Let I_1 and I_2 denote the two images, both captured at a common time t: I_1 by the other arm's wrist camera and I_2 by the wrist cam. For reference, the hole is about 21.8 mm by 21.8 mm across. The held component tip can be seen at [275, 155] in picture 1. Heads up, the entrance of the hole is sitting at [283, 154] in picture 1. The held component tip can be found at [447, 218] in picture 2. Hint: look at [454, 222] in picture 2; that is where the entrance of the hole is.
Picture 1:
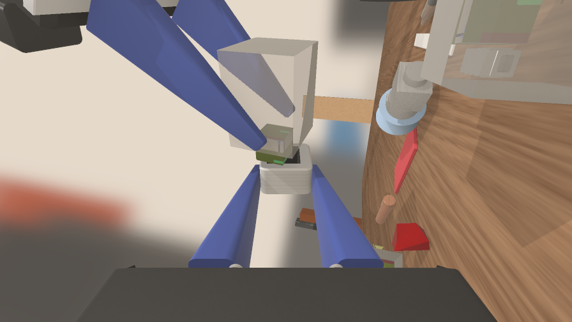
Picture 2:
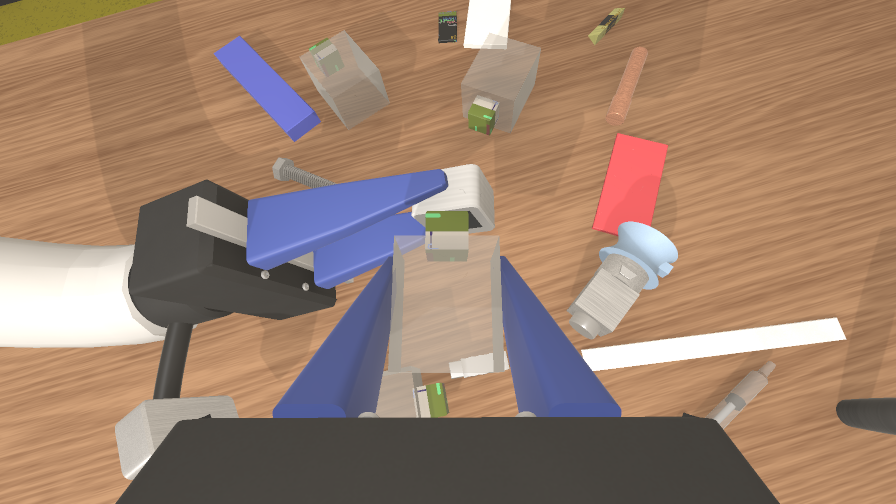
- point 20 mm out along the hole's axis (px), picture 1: [283, 130]
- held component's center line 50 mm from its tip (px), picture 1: [273, 88]
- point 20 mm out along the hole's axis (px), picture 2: [454, 258]
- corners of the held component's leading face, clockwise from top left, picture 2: [426, 211], [467, 211], [465, 225], [429, 225]
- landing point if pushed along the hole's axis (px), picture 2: [447, 218]
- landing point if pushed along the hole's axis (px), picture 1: [275, 155]
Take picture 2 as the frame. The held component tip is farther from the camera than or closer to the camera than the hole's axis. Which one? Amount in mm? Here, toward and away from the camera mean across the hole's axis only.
closer, 5.4 mm
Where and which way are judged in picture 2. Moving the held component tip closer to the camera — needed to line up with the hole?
no
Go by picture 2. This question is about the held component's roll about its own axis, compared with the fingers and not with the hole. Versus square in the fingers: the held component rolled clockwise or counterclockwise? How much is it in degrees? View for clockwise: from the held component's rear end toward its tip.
0°
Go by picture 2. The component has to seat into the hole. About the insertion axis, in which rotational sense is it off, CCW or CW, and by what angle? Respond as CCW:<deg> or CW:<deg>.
CW:20
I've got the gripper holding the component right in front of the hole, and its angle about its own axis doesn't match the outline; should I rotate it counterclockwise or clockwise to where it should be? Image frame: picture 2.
Rotate it 20° counterclockwise.
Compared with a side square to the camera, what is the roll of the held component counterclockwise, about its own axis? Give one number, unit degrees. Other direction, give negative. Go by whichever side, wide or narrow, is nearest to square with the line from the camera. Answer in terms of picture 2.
1
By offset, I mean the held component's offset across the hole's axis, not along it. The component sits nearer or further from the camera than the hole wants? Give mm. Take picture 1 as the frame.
Nearer, 1.6 mm.
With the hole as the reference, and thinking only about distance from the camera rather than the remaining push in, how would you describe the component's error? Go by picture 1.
Closer to the camera than the target
